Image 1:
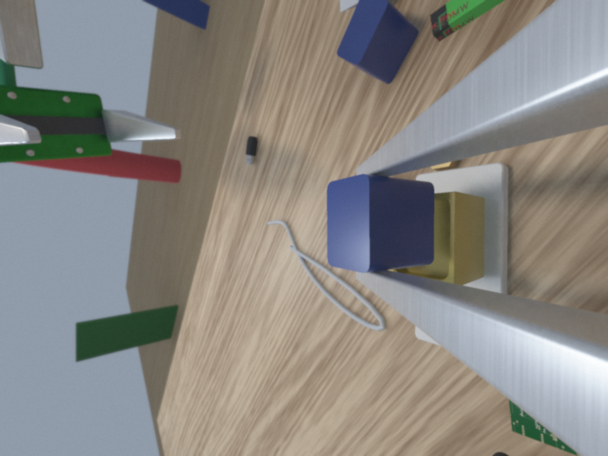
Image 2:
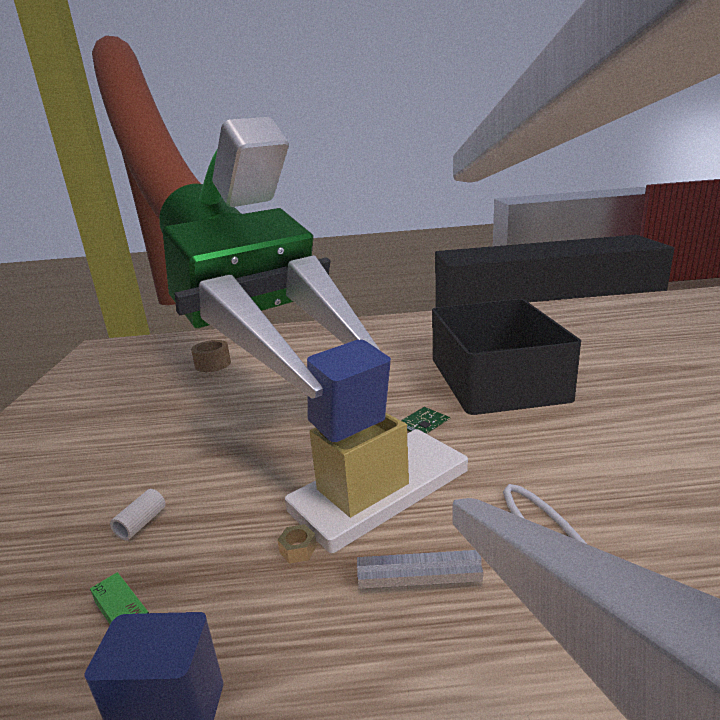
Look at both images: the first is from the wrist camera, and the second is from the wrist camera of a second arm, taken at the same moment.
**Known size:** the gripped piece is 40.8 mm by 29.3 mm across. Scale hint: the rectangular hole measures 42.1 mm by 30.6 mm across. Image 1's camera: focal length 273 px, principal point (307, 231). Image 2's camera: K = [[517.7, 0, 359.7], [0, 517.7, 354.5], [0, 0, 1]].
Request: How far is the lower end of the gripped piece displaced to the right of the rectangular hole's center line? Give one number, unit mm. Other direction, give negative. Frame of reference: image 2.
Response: -6.5
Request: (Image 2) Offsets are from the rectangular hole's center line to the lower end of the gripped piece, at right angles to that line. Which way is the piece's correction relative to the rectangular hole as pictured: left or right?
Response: Right
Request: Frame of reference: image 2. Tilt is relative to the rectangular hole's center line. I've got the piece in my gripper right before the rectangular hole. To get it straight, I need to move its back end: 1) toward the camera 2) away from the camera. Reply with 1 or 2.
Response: 2
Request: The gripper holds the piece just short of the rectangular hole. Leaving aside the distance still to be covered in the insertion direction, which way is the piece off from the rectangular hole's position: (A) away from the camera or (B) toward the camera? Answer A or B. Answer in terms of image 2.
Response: B
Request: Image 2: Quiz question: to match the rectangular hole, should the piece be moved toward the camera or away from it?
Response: Away from it
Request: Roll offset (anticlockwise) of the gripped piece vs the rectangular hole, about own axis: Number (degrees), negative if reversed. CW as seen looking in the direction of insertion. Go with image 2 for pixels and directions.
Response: 0
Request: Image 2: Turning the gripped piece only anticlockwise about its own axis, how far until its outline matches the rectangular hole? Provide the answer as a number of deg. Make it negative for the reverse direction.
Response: 0
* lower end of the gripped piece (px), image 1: (408, 223)
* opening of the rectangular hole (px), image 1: (419, 238)
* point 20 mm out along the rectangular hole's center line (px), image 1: (399, 239)
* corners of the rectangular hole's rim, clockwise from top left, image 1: (394, 202), (448, 198), (448, 281), (393, 273)
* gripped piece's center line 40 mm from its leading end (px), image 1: (349, 223)
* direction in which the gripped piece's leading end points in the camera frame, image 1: [0.86, -0.02, 0.51]
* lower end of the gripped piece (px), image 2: (346, 417)
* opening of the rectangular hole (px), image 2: (357, 426)
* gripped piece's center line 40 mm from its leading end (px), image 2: (349, 361)
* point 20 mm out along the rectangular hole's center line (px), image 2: (355, 398)
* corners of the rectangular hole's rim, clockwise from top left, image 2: (316, 429), (368, 406), (399, 423), (345, 450)
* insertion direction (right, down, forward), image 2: [0.07, 0.91, 0.40]
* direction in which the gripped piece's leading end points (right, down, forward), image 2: [-0.05, 0.85, 0.52]
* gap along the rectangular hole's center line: 10.1 mm
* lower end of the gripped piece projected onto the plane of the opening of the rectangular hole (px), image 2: (347, 432)
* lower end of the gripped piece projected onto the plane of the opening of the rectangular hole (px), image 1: (418, 223)
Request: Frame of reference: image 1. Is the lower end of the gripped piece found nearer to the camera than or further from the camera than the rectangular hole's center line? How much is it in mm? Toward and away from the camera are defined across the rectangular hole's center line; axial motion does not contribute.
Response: further, 0.3 mm
